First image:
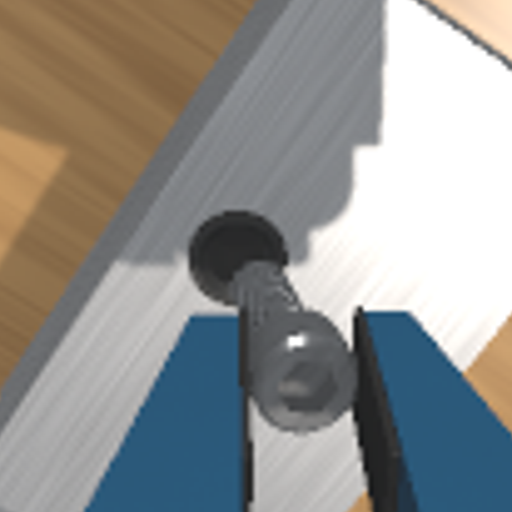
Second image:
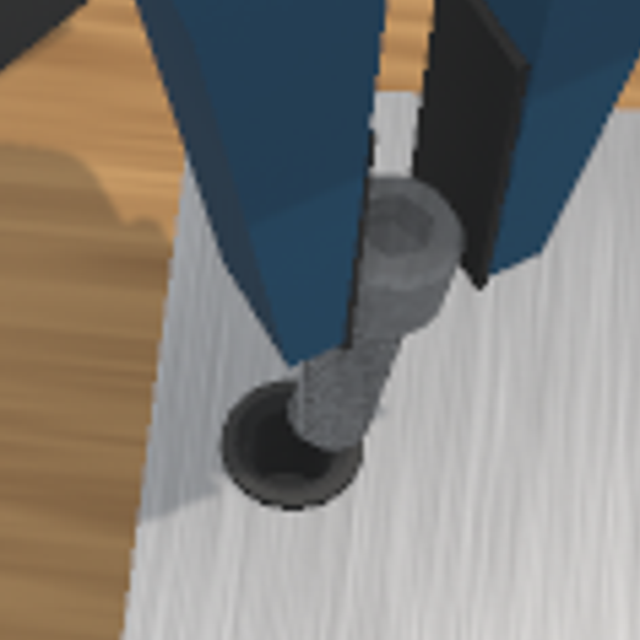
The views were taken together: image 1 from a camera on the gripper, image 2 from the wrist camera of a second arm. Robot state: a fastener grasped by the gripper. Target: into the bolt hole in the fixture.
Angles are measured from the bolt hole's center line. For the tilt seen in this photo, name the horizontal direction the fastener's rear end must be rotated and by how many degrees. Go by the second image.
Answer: Left, 7°
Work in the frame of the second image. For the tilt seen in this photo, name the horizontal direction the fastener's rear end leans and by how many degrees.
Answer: Right, 7°
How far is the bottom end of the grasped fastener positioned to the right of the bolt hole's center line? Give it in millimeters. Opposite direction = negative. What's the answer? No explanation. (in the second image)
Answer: 3.2
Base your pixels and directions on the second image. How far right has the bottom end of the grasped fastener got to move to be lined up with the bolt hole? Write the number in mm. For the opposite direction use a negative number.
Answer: -3.2
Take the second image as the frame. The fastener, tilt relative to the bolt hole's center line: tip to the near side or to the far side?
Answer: Near side
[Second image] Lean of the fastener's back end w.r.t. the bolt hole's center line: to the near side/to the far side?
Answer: Far side
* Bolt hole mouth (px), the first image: [237, 261]
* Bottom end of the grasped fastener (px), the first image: [259, 287]
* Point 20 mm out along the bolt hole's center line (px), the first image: [239, 325]
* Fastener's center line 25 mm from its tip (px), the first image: [300, 371]
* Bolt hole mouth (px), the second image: [292, 441]
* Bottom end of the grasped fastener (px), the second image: [329, 417]
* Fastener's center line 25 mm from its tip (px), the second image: [384, 255]
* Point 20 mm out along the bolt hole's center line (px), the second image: [303, 336]
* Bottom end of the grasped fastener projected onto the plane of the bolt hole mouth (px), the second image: [326, 442]
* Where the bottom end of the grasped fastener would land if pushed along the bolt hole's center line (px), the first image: [258, 271]
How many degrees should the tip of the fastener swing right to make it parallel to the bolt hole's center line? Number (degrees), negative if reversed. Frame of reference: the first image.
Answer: 9
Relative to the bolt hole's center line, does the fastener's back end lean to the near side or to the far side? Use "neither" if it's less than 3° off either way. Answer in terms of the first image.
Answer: neither
